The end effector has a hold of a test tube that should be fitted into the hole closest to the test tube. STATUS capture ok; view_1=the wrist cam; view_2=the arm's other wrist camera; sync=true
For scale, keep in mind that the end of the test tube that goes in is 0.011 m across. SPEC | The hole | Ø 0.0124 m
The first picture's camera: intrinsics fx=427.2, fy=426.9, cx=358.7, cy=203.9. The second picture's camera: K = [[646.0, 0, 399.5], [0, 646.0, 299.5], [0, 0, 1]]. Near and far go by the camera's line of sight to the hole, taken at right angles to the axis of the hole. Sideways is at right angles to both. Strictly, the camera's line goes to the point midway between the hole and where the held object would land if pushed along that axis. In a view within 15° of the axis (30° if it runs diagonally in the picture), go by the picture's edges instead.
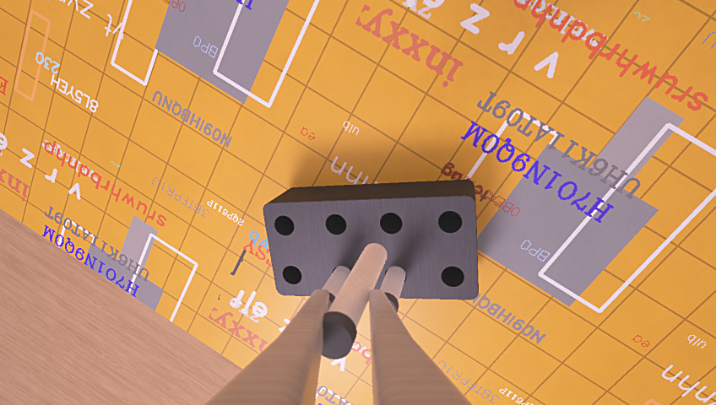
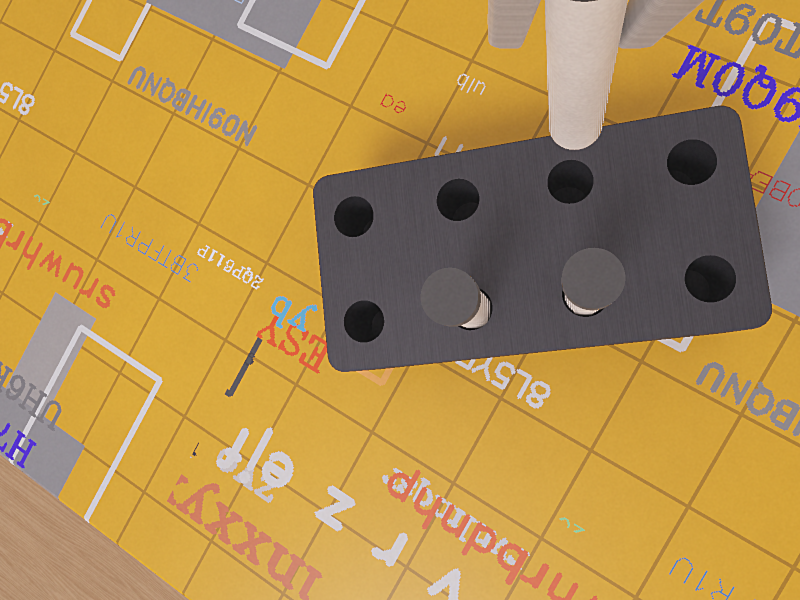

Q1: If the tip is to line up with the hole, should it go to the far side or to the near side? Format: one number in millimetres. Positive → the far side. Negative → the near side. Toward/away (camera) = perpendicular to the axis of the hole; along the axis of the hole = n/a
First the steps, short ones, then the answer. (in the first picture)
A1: The first picture: tip at [375, 253], hole at [391, 223]
The second picture: tip at [575, 125], hole at [570, 181]
Let g be the gap along the axis, d the offset away from the first picture's camera, and s the offset to the right in the first picture
s ≈ 0.0 mm
In the first picture it looks 15.3 mm out along the axis: 0.36 g + 0.93 d = 15.3
In the second picture it looks 11.6 mm out along the axis: 0.26 g - 0.92 d - 0.3 s = 11.6
Solving: g = 43.4 mm, d = -0.3 mm
Answer: +0.3
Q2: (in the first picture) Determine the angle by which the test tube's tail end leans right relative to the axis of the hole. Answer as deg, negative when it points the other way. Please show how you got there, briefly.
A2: Tip at [375, 253]
50 mm back along its center line: [346, 311]
If it were straight, that would be at [346, 311]
The difference has a component of 0.2 px left
At about 2.94 px/mm, that's 0.2 / 2.94 = 0.1 mm
Its tail end leans asin(0.1 / 50) = 0° that way
Answer: 0
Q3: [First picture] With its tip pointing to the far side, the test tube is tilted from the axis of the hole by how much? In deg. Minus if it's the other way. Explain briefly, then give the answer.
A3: If it were straight, the test tube would be seen about 26° from end-on
It's seen about 26° from end-on
Its tail end leans 26 - 26 = 0°
Answer: 0
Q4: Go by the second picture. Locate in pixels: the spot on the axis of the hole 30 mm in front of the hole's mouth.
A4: [573, 147]
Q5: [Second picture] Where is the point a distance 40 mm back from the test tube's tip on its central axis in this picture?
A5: [582, 35]
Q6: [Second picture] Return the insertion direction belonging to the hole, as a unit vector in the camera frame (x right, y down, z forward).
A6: [0.23, 0.08, 0.97]
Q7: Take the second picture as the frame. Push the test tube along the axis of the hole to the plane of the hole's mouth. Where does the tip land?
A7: [570, 179]
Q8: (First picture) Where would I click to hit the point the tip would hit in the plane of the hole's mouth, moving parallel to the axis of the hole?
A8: [391, 222]
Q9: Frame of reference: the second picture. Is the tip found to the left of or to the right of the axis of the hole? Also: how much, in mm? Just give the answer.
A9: Right, 0.2 mm
